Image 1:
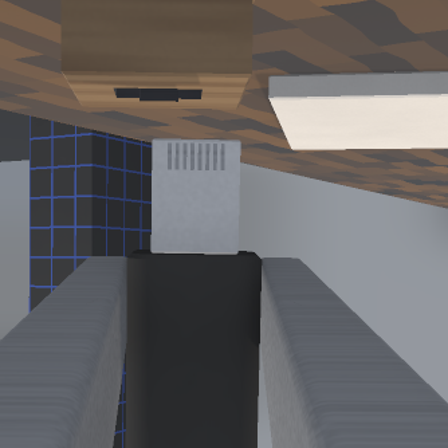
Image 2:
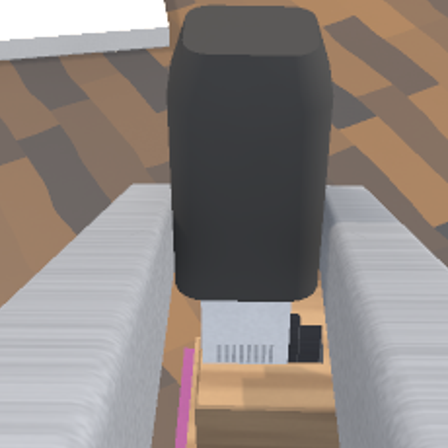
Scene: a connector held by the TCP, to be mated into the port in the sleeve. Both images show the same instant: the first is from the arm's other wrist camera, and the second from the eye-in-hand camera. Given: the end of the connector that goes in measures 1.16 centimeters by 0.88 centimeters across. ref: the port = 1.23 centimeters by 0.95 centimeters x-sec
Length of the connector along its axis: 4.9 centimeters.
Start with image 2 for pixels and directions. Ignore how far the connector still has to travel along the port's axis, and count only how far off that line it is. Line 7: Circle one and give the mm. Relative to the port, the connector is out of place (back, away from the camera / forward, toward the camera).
Forward, toward the camera, 7 mm
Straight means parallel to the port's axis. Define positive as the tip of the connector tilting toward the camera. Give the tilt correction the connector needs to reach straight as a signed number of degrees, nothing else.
-4
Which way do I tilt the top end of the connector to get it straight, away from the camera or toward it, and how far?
Toward the camera, 4 degrees
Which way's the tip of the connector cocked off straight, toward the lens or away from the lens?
Toward
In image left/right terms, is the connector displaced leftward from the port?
Yes
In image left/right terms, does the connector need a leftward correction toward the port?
No
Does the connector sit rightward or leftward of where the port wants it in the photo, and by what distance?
Leftward, 5 mm
